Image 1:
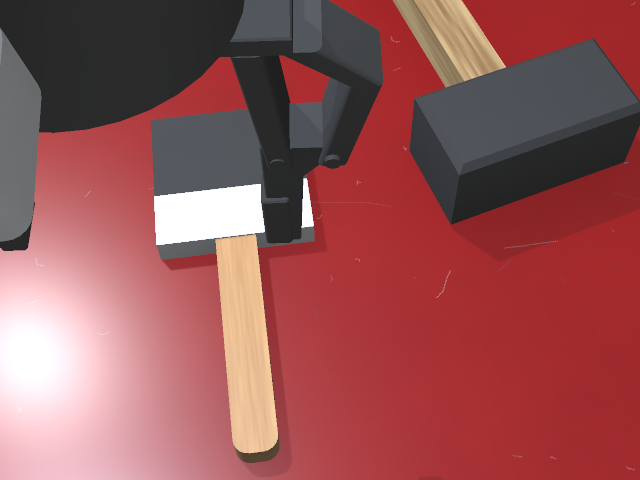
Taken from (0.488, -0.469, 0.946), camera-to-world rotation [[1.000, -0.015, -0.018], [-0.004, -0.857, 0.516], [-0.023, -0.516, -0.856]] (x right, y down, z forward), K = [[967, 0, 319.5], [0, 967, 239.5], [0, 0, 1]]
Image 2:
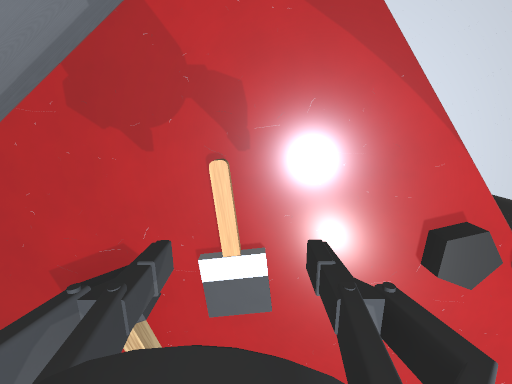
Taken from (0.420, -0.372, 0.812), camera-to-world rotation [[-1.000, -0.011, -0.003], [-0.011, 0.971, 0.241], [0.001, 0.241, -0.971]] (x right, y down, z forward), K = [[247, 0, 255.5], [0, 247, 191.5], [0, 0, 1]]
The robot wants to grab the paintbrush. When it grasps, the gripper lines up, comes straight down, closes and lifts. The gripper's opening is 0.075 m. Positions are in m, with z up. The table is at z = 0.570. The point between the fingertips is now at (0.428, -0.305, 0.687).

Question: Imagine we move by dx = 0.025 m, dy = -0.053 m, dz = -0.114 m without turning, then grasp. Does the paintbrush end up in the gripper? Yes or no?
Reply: No

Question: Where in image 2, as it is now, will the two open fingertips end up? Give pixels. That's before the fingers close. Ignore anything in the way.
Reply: (181, 146) and (259, 146)

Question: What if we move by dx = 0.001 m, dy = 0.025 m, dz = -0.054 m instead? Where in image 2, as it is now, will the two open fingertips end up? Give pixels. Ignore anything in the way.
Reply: (195, 250) and (289, 250)

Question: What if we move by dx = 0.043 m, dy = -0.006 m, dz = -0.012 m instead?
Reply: (106, 235) and (231, 235)

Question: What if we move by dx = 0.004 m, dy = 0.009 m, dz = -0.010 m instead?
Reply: (172, 260) and (296, 260)

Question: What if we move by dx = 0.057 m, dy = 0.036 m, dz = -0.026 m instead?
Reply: (107, 283) and (214, 282)

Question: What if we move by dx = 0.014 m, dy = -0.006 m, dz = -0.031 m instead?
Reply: (166, 224) and (277, 223)

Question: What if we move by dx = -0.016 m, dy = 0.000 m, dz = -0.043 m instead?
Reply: (213, 226) and (316, 226)

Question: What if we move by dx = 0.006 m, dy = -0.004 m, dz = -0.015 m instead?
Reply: (171, 237) and (293, 236)

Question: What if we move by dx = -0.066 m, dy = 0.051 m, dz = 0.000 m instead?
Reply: (286, 332) and (409, 331)
